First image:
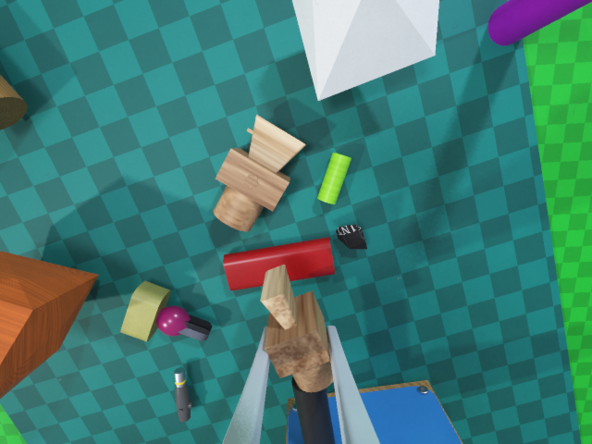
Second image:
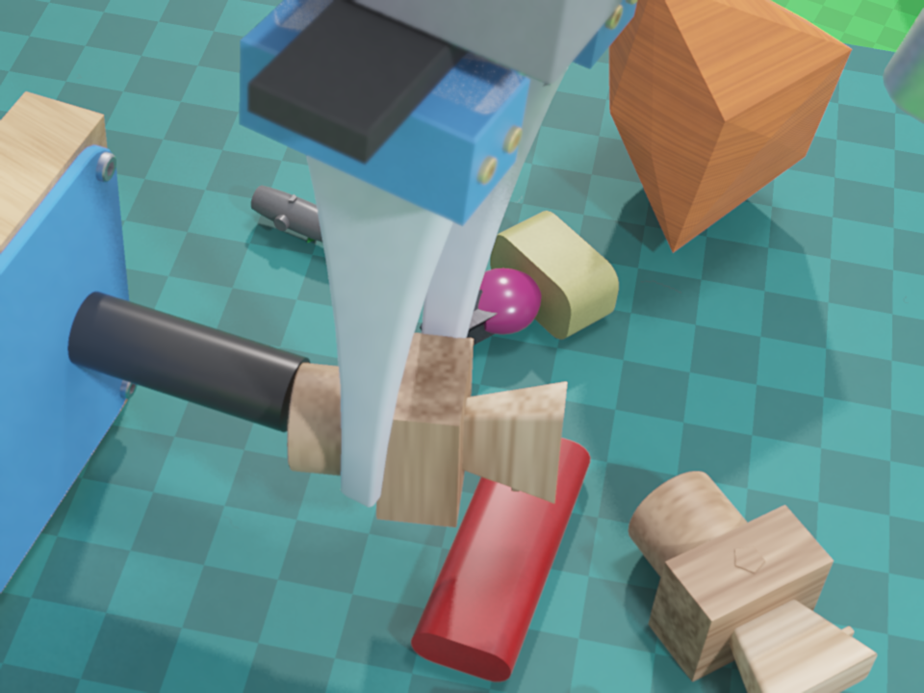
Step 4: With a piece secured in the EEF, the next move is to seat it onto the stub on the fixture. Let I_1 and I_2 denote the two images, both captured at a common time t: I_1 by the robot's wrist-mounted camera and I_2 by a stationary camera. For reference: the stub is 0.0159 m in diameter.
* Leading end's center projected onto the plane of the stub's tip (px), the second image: (285, 413)
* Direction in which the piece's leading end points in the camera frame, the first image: [0.38, 0.89, 0.27]
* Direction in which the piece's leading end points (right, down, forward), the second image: [-0.99, -0.10, 0.06]
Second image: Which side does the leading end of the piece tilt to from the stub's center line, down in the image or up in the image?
Down
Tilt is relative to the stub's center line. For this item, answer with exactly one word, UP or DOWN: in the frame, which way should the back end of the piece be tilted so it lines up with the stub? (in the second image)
DOWN
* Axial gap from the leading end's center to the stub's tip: 2.5 mm
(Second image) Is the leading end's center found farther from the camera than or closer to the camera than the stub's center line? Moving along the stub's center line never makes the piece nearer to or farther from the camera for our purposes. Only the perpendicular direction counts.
Closer
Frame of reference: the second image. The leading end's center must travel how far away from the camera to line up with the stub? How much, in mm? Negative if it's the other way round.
3.1
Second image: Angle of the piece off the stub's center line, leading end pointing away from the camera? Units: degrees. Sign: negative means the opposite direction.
-6
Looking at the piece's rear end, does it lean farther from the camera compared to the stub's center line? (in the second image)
Yes
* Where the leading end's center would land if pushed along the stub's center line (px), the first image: (318, 377)
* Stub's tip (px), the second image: (295, 395)
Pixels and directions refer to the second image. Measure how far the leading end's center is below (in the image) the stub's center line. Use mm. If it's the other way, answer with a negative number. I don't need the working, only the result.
4.0
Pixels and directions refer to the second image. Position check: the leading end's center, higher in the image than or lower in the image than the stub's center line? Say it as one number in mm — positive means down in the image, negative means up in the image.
4.0
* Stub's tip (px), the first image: (307, 379)
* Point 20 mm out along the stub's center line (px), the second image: (388, 425)
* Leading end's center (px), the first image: (317, 373)
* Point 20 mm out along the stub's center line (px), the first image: (301, 343)
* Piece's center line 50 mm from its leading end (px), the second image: (547, 442)
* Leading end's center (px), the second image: (297, 416)
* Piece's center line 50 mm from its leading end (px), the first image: (276, 286)
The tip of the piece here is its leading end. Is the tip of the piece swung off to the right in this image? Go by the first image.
Yes.
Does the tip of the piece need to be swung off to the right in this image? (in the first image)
No.
